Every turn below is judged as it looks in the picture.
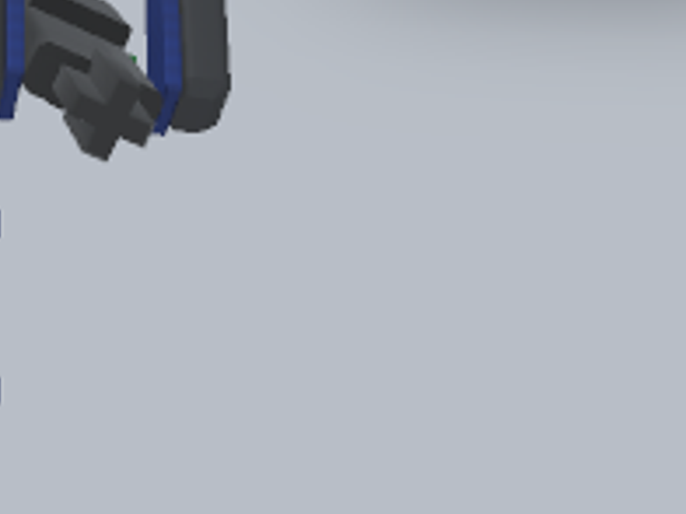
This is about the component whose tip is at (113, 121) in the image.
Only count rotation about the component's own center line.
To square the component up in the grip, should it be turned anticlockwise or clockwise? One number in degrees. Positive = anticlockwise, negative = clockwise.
19
